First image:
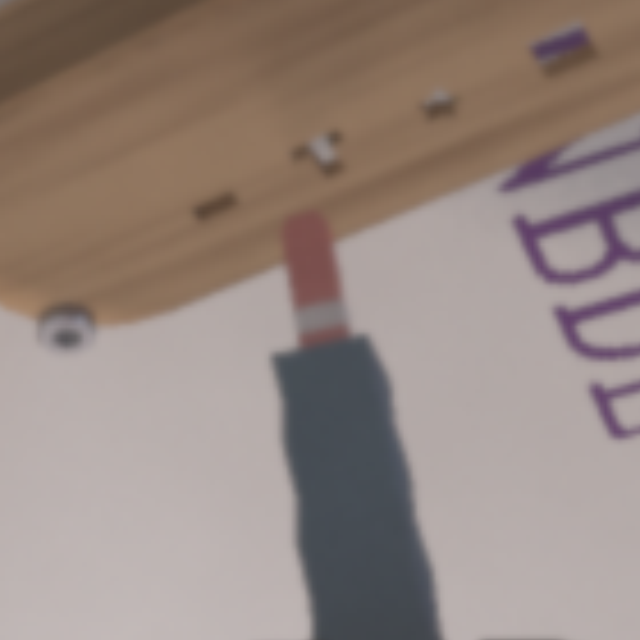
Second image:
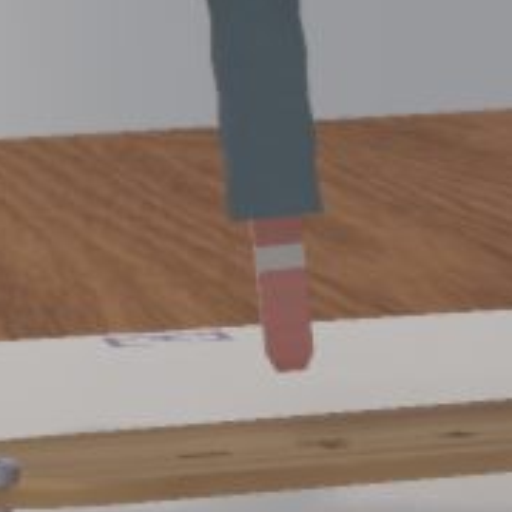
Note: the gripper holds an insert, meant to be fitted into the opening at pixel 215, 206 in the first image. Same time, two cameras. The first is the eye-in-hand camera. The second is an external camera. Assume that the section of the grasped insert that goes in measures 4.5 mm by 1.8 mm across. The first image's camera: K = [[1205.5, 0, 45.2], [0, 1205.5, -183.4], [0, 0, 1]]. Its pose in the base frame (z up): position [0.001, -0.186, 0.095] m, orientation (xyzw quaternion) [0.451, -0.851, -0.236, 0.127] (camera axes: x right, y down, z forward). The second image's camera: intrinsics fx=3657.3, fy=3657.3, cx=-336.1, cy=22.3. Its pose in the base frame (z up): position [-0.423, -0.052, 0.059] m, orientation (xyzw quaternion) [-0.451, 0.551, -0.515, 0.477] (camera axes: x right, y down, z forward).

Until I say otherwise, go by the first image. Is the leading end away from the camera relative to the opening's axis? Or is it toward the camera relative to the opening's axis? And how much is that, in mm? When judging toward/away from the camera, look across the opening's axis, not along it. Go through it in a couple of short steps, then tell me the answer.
The first image: leading end at (303, 216), opening at (215, 206)
The second image: leading end at (291, 370), opening at (203, 455)
Let g be the gap along the axis, d the offset away from the first image's camera, and s the offset to the right in the first image
s ≈ 8.2 mm
In the first image it looks 1.8 mm out along the axis: 0.76 g + 0.65 d - 0.03 s = 1.8
In the second image it looks 7.6 mm out along the axis: 0.99 g - 0.14 d - 0.01 s = 7.6
Solving: g = 7.0 mm, d = -5.1 mm
Answer: 5.1 mm toward
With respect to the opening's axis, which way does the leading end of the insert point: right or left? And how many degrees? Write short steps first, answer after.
Leading end at (303, 216)
30 mm back along its center line: (365, 558)
If it were straight, that would be at (380, 547)
The difference has a component of 17.0 px left
At about 13.9 px/mm, that's 17.0 / 13.9 = 1.2 mm
Its back end leans asin(1.2 / 30) = 2° that way, so its leading end points right
Answer: 2° right
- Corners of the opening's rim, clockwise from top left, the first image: (189, 209), (231, 191), (241, 203), (200, 221)
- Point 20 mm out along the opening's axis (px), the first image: (244, 387)
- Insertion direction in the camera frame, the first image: [0.00, -0.52, 0.86]
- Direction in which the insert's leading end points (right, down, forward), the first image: [0.03, -0.56, 0.83]
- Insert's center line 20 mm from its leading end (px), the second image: (269, 161)
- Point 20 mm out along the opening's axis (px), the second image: (191, 242)
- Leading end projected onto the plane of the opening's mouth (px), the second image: (295, 444)
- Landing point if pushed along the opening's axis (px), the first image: (290, 159)
